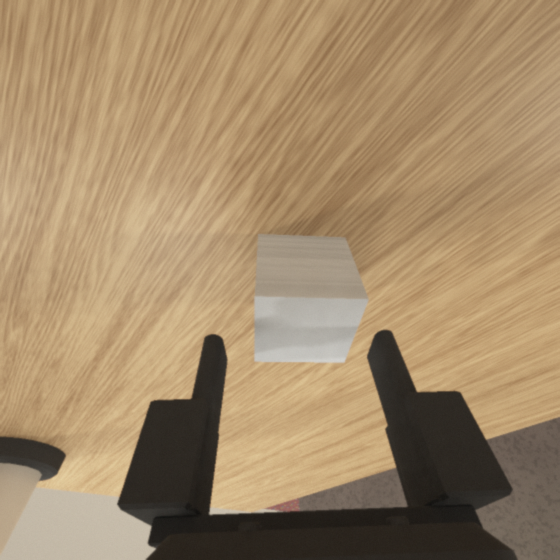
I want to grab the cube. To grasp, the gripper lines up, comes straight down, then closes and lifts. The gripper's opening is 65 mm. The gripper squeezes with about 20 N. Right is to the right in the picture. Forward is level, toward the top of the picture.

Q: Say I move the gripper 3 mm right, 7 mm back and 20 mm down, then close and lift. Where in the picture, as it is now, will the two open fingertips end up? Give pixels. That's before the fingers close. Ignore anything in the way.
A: [238, 323] and [362, 320]

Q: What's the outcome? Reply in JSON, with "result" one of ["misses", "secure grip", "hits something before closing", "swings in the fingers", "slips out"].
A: {"result": "secure grip"}

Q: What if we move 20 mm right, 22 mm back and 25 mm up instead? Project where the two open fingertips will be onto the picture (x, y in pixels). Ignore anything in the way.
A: [270, 427] and [419, 422]

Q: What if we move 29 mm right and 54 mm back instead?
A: [288, 402] and [400, 399]

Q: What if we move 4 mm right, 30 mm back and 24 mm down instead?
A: [244, 343] and [355, 340]
